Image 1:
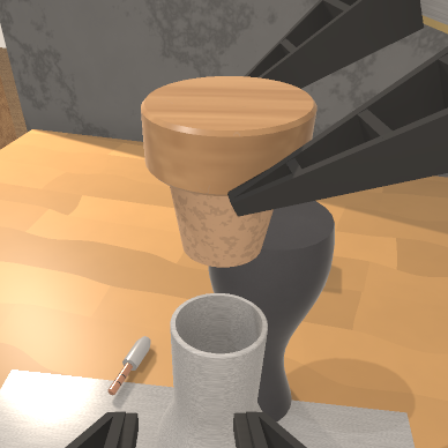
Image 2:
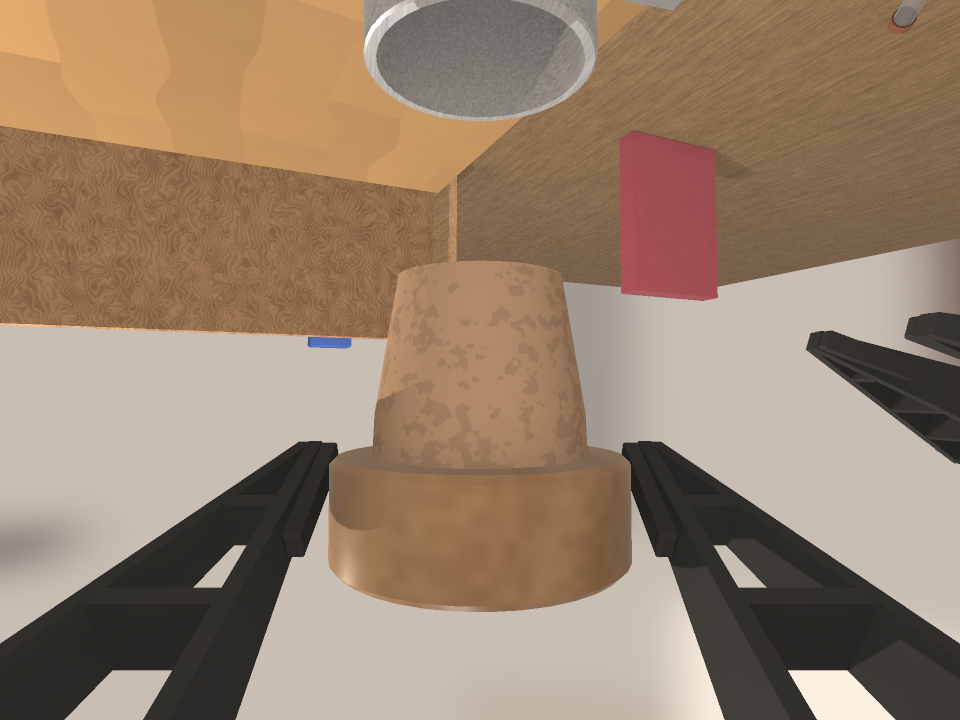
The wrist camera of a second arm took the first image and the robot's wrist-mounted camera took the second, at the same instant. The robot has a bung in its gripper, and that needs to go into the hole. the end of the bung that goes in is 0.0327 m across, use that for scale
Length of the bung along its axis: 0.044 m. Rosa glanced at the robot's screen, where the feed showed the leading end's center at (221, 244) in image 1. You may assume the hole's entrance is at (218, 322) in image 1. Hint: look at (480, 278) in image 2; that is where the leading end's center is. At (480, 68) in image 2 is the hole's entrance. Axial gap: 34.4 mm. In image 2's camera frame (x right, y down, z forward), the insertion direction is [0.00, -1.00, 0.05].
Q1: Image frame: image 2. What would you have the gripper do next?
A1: It's lined up and straight, so slide it straight in.
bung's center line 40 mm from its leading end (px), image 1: (227, 114)
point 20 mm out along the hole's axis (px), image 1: (220, 280)
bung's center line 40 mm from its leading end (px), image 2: (480, 532)
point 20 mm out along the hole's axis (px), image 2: (480, 189)
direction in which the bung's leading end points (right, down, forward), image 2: [0.00, -1.00, 0.05]
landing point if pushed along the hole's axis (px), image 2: (480, 68)
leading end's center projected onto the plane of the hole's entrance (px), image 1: (218, 322)
